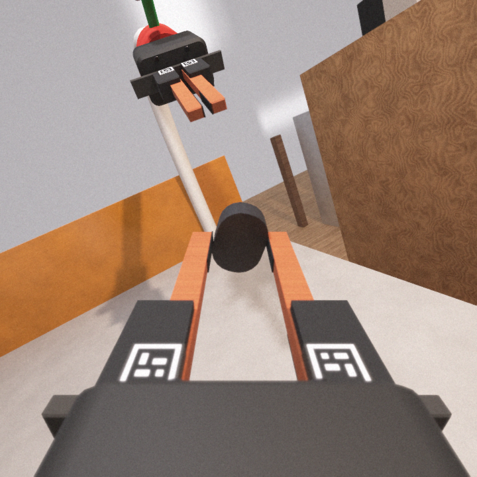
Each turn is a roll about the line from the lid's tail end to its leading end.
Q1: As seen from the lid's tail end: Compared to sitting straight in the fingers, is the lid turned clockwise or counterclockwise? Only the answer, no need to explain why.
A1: clockwise

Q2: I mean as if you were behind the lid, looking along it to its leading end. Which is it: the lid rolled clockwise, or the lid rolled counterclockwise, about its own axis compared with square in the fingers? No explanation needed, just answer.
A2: clockwise

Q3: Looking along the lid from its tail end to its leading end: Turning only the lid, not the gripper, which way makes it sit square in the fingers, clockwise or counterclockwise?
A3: counterclockwise
